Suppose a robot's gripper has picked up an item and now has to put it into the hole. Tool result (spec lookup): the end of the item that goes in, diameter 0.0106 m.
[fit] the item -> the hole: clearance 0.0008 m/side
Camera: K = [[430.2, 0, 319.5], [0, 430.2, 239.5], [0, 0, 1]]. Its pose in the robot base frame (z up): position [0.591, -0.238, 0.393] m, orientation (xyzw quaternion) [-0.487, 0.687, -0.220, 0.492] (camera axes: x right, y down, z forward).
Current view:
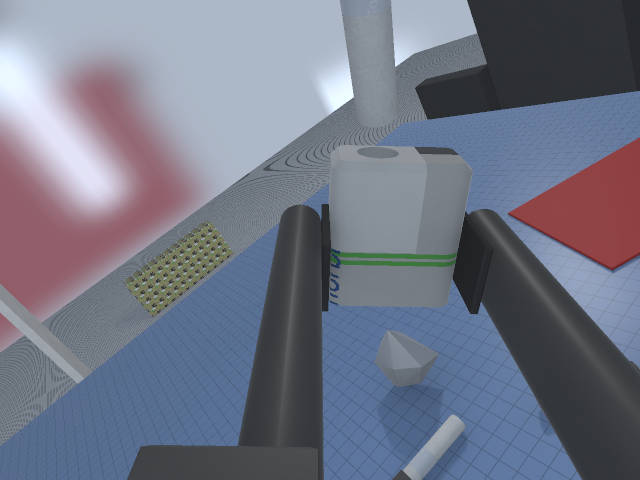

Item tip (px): (377, 117)
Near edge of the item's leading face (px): (377, 127)
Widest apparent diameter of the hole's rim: 42 px
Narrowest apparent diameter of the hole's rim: 11 px
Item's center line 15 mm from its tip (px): (371, 60)
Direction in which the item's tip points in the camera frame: [0.19, 0.69, 0.70]
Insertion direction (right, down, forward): [-0.03, 0.89, 0.45]
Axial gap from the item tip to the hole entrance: 11.9 mm
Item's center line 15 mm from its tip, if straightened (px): (382, 54)
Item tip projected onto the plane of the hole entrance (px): (373, 161)
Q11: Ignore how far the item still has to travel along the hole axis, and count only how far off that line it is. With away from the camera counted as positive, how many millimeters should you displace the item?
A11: 9.9 mm
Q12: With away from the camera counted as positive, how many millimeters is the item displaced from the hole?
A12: -9.9 mm
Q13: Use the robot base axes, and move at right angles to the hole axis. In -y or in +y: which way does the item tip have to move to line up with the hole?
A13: -y
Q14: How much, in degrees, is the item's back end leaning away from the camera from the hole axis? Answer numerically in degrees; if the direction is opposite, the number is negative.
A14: -20
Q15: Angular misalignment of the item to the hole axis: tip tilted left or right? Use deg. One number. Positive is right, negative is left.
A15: 9
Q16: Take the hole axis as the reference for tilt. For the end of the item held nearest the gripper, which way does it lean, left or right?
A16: left
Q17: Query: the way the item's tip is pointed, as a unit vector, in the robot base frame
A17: [0.31, 0.25, -0.92]
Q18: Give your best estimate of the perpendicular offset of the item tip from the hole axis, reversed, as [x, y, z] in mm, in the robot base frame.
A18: [9.6, -2.3, -1.3]
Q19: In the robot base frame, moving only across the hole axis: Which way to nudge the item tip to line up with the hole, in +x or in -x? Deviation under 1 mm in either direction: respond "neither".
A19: +x
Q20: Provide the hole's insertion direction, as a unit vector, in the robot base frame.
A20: [0.00, 0.49, -0.87]
